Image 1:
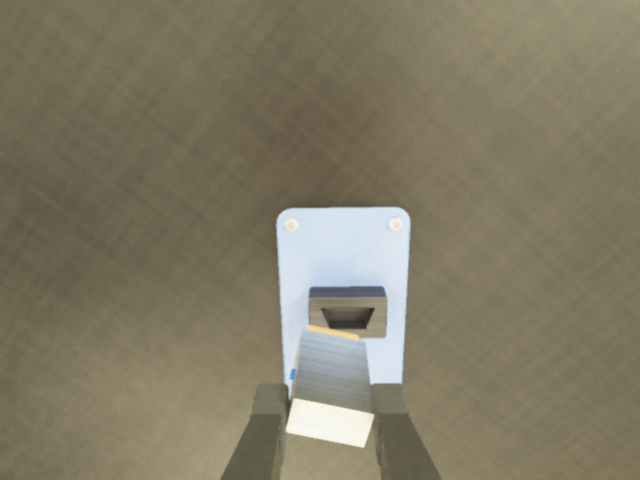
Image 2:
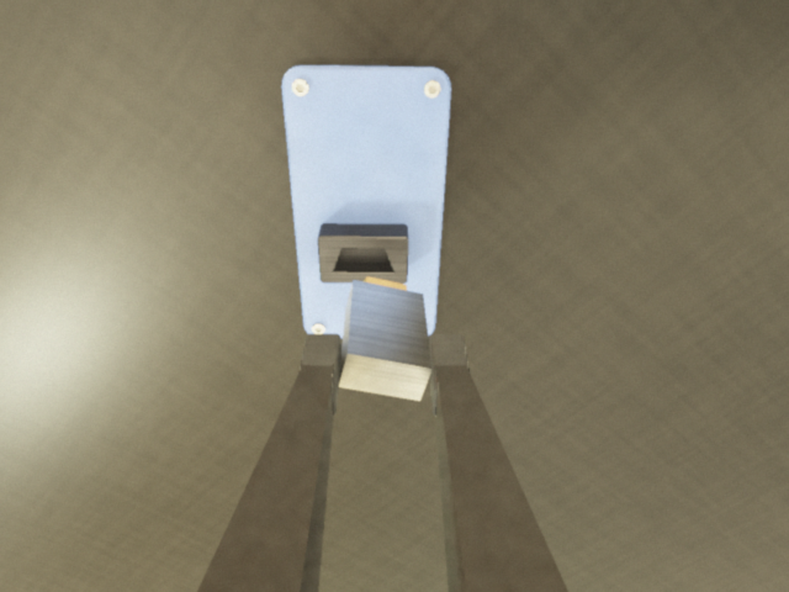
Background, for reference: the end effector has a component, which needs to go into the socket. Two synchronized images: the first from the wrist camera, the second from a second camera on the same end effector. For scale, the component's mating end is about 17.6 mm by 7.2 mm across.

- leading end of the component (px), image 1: x=330, y=338
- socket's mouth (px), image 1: x=347, y=318
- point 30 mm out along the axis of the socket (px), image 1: x=352, y=369
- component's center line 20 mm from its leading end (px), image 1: x=329, y=375
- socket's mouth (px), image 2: x=363, y=261
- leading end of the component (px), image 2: x=383, y=289
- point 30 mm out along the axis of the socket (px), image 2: x=359, y=315
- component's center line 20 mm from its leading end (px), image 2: x=384, y=330
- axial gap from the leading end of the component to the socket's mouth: 14.8 mm
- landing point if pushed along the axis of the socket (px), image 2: x=384, y=264
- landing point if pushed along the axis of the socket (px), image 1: x=329, y=315

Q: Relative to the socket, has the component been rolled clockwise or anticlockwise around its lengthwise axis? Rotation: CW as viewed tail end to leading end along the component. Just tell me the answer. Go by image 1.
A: clockwise

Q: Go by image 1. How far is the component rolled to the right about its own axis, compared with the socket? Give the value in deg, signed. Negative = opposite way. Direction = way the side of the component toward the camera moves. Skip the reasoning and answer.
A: 14

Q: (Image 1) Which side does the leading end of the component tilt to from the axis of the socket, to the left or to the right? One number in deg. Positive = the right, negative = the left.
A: 1

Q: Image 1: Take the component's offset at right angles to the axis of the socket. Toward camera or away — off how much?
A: 1.6 mm toward the camera.

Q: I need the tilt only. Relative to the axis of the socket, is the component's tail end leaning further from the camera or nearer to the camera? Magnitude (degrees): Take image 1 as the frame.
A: 0°

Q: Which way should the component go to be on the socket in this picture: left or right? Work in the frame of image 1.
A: right

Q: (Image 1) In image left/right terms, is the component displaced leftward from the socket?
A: Yes
